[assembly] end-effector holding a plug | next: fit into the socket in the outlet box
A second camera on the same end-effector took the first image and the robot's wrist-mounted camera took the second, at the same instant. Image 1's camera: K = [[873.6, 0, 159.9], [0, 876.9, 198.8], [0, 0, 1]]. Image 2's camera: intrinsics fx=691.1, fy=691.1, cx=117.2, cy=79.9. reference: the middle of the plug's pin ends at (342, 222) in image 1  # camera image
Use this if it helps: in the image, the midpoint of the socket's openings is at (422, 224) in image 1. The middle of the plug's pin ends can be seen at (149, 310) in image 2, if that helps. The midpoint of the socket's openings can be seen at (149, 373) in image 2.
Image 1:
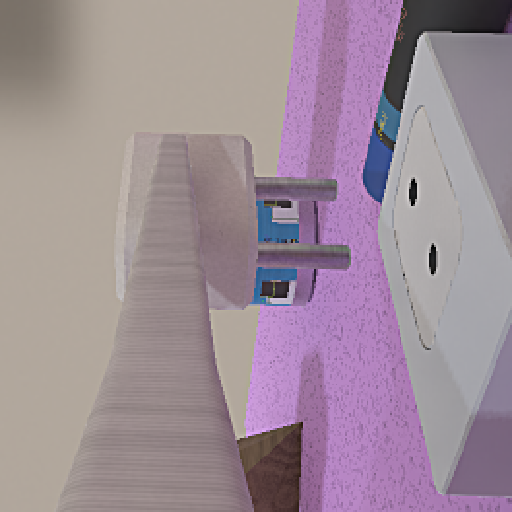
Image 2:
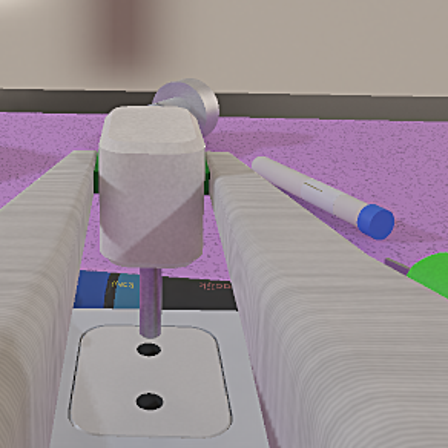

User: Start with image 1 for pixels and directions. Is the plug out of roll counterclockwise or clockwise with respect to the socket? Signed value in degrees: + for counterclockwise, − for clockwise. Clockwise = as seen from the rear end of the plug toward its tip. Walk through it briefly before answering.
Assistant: Across its tip, its midline runs from (341, 230) to (344, 213)
Matched to the socket, that would run from (341, 230) to (344, 213)
So it's rolled about 0°
So: 0

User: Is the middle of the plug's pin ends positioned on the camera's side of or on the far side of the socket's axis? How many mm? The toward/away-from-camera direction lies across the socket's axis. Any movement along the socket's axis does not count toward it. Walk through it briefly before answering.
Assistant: Image 1: tip at (342, 222), socket at (422, 224)
Image 2: tip at (149, 310), socket at (149, 373)
Let g be the gap along the axis, d the offset away from image 1's camera, and s the offset downward in image 1
s ≈ 0.0 mm
In image 1 it looks 14.3 mm out along the axis: 0.96 g + 0.26 d = 14.3
In image 2 it looks 0.0 mm across the axis (right is positive): -0.66 d - 0.75 s = 0.0
Solving: g = 14.9 mm, d = 0.0 mm
So: 0.0 mm

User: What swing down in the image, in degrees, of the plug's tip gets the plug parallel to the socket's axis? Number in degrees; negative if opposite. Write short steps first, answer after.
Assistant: Tip at (342, 222)
30 mm back along its center line: (182, 217)
If it were straight, that would be at (182, 217)
The difference has a component of 0.0 px up in the image
At about 5.35 px/mm, that's 0.0 / 5.35 = 0.0 mm
Its rear end leans asin(0.0 / 30) = 0° that way
So: 0

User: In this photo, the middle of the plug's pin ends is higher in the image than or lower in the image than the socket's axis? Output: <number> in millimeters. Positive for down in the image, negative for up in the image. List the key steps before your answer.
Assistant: Tip at (342, 222), socket at (422, 224)
Gap along the axis ≈ 14.8 mm
Pushed straight in, it lands at (422, 224)
Its miss has a component of 0.1 px down in the image
Scale that way ≈ 5.38 px/mm
Offset = 0.1 / 5.38 = 0.0 mm
So: 0.0
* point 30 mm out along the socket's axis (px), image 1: (261, 219)
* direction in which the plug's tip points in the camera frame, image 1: [1.00, 0.03, -0.02]
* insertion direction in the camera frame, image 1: [1.00, 0.03, -0.02]
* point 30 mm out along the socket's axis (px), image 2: (150, 243)
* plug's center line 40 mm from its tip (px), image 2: (151, 128)
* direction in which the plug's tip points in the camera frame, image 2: [0.00, 0.98, 0.17]
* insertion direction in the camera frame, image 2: [0.00, 0.98, 0.17]
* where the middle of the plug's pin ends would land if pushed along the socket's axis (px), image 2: (149, 373)
